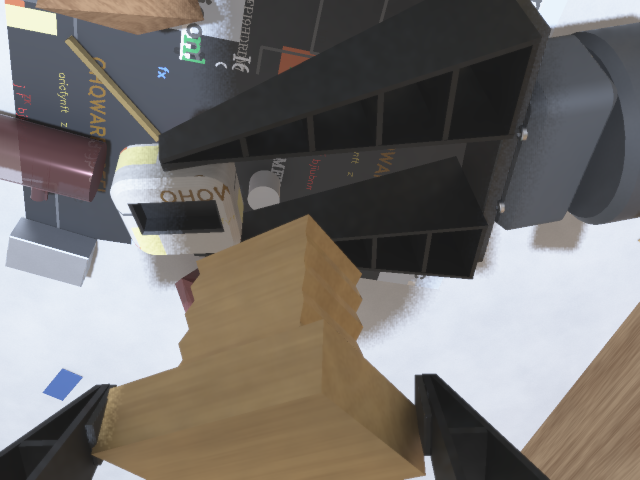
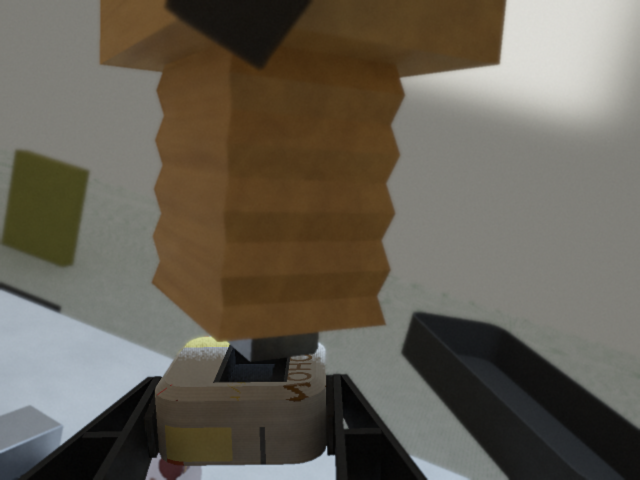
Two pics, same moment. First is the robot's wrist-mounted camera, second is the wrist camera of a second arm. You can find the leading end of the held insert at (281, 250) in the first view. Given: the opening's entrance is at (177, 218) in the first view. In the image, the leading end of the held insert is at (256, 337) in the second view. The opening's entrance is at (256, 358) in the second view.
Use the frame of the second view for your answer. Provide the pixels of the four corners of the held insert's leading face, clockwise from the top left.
(205, 323), (261, 318), (314, 354), (250, 361)
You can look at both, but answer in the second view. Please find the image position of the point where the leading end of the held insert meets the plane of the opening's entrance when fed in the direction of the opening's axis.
(259, 427)
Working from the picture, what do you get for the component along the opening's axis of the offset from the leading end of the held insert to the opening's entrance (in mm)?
16.8
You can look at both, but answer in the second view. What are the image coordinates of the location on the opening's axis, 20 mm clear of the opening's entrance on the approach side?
(253, 275)
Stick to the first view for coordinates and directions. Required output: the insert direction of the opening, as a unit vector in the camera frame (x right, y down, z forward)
[-0.01, -0.80, 0.60]
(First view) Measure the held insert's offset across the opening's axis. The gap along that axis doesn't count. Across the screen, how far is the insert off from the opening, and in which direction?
31.2 mm to the right
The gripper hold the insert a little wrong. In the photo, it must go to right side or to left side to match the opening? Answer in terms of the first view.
Left side
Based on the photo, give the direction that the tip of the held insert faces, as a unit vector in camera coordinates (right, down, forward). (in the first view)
[0.03, -0.75, 0.66]
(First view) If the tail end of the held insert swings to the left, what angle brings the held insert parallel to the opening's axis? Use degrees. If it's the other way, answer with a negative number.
-3
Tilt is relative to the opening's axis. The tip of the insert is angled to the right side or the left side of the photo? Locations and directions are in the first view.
It is angled to the right side.
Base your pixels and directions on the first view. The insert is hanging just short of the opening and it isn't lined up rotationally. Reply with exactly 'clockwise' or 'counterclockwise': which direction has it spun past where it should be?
counterclockwise
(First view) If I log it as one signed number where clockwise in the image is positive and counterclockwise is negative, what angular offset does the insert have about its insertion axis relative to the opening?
-29°
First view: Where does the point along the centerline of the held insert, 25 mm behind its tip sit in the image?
(274, 323)
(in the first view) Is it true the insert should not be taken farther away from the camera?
No
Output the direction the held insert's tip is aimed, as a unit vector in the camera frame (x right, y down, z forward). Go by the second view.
[-0.06, 0.99, 0.14]
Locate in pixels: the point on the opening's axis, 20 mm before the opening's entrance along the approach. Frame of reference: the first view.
(168, 272)
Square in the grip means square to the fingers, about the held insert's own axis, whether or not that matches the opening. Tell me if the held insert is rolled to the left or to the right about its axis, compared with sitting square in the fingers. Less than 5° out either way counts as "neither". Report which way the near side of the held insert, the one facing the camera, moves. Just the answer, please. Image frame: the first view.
Left
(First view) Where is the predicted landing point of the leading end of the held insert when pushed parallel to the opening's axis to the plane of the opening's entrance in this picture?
(282, 205)
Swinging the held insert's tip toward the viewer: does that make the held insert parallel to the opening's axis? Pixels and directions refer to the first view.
Yes
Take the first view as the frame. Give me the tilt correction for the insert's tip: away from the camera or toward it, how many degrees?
Toward the camera, 4°
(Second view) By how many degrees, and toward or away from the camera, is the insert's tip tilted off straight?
2 degrees, toward the camera.
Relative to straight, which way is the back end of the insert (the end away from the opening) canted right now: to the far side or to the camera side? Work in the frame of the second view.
Far side
